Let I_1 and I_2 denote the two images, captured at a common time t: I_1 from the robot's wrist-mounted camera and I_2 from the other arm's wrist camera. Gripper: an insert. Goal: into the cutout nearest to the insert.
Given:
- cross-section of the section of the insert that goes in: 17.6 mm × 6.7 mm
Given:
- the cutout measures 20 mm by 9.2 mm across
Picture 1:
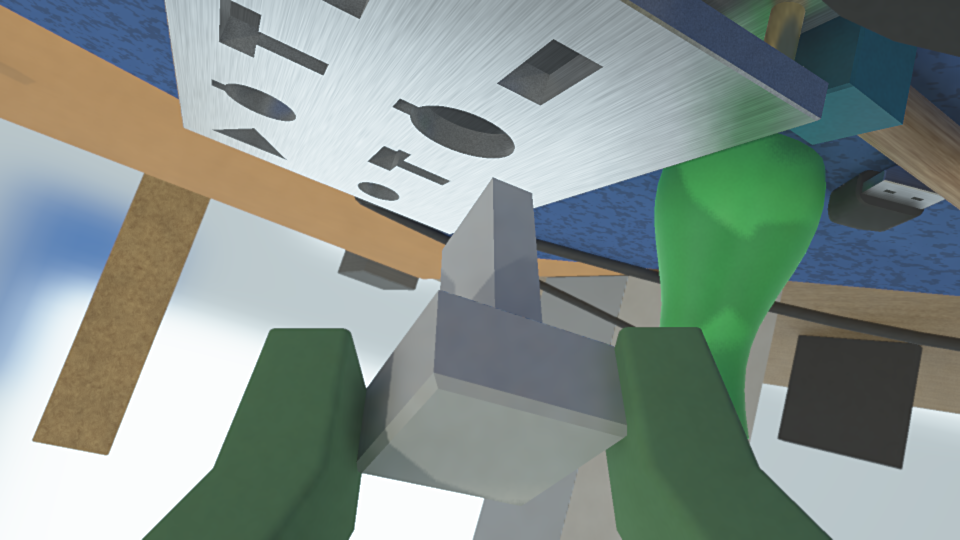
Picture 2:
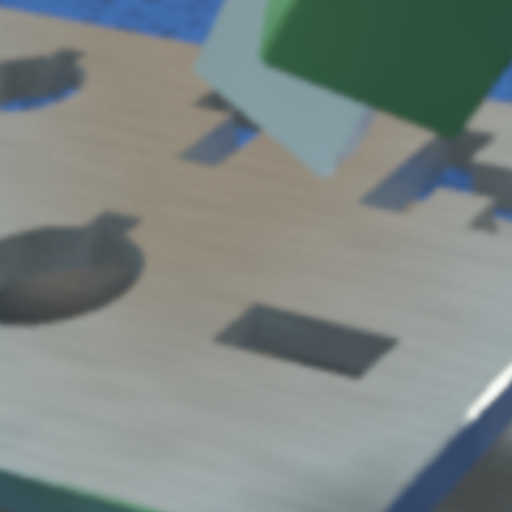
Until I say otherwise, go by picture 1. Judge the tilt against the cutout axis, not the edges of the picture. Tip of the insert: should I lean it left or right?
Right.
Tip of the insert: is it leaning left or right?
Left.
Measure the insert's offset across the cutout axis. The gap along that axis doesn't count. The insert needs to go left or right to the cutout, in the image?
Right
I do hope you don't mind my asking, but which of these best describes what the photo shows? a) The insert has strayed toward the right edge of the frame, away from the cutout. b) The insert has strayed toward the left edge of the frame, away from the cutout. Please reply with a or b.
b
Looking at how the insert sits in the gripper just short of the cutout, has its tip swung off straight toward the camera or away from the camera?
Its tip has swung 32° away from the camera.
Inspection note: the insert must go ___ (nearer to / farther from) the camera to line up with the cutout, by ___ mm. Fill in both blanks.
Nearer to, 0.6 mm
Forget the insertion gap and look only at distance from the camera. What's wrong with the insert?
Too far from the camera.
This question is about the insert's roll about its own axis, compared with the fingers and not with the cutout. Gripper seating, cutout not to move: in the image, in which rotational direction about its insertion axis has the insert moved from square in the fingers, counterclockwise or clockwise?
Clockwise
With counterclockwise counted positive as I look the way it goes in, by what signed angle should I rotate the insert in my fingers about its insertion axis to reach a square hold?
28°
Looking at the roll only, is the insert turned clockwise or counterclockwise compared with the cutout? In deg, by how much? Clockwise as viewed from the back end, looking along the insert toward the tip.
2 degrees counterclockwise
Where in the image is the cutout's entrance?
(546, 75)
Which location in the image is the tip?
(485, 221)
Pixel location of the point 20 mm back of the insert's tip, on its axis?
(485, 323)
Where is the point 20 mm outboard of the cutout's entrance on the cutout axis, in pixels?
(512, 187)
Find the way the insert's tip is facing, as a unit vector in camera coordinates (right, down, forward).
[0.00, -0.75, 0.66]
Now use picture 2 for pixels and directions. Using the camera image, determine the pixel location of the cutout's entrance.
(305, 340)
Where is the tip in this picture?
(274, 113)
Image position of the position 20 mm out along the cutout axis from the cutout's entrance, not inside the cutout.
(282, 179)
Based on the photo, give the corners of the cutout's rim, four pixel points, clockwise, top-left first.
(210, 341), (255, 302), (401, 339), (359, 380)
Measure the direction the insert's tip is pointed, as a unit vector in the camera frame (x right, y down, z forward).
[-0.45, 0.46, 0.77]
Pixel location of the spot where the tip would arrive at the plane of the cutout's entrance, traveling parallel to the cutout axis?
(304, 328)
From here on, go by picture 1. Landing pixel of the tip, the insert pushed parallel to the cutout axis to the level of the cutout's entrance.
(530, 73)
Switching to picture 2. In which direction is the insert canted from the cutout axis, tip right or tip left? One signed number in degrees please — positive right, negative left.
-26
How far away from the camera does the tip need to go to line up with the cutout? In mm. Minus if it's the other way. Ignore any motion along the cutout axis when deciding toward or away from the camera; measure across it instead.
-2.6
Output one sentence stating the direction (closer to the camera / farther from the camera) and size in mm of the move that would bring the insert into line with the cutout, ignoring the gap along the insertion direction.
Move it 2.6 mm closer to the camera.
